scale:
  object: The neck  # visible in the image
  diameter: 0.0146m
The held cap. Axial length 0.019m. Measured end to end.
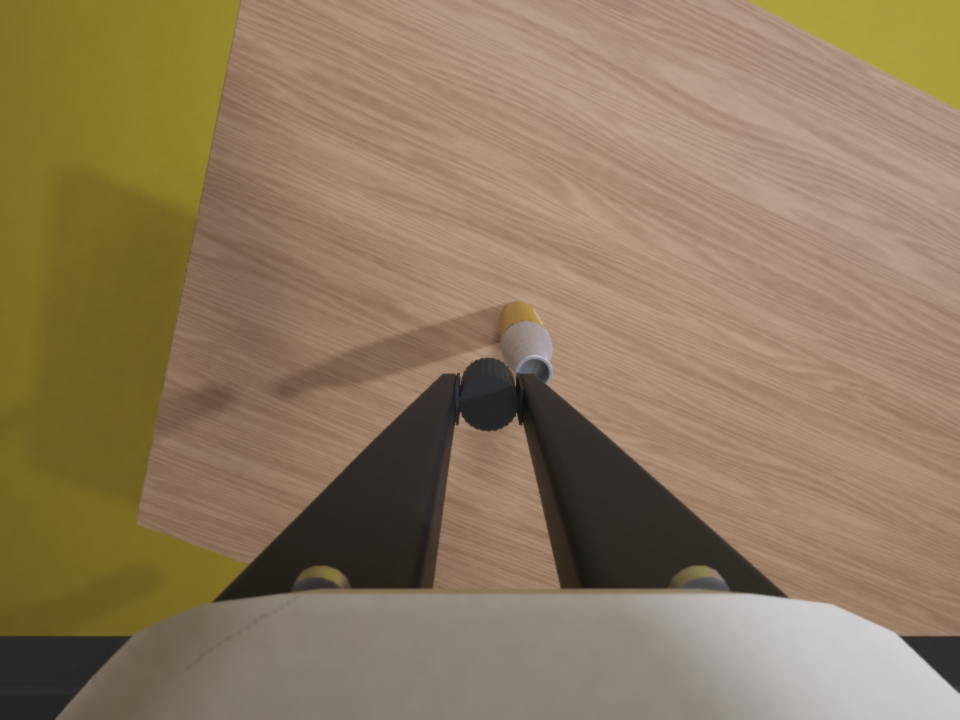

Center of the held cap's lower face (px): (487, 382)
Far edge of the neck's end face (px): (536, 390)
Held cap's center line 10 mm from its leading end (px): (488, 393)
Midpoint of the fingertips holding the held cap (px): (488, 389)
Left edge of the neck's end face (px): (515, 375)
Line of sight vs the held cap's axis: 21°
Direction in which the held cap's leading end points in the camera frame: [0.00, -0.30, 0.95]
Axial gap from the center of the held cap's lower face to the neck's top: 17.0 mm
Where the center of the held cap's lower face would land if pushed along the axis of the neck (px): (488, 368)
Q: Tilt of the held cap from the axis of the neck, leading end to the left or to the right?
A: Left
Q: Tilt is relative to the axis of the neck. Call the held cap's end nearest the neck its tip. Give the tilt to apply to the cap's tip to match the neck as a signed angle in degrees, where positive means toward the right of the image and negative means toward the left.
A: +2°
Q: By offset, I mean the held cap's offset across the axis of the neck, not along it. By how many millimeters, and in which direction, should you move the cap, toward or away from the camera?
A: 4.5 mm away from the camera
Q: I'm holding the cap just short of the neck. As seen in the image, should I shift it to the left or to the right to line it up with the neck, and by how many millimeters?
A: To the right, 17.5 mm
